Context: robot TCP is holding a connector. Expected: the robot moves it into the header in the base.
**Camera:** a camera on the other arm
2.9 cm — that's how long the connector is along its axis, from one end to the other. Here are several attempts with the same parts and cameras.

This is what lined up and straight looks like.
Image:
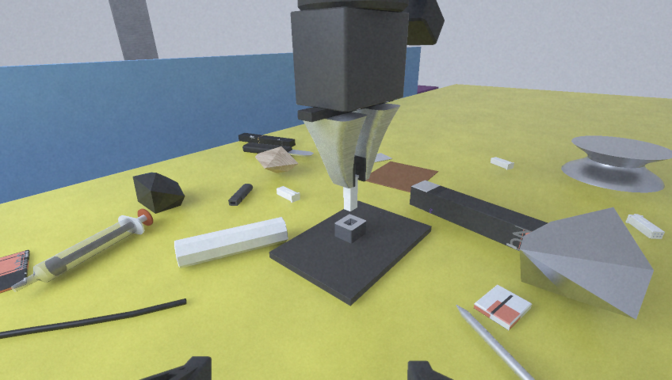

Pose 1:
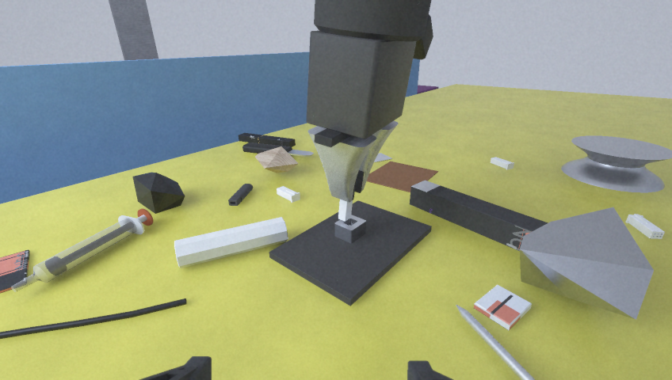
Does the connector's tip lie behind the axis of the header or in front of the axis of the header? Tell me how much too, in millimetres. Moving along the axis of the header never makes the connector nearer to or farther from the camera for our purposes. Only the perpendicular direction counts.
5 mm behind
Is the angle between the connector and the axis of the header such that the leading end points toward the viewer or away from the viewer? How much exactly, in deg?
3° away
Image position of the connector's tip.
(344, 217)
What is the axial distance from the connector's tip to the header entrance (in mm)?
1

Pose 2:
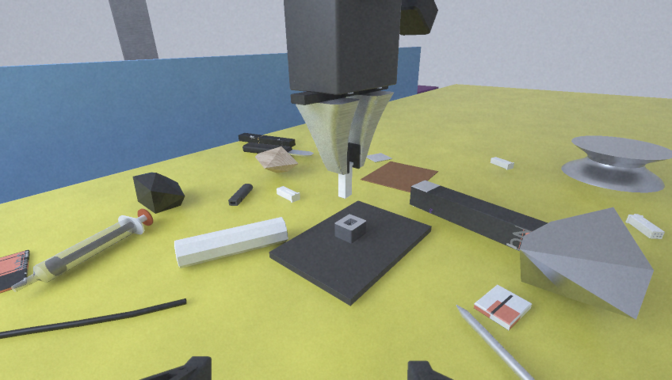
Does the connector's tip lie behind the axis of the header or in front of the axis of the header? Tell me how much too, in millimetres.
6 mm behind
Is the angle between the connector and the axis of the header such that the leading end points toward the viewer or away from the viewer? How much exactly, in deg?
1° away
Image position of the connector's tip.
(345, 195)
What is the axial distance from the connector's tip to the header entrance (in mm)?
22
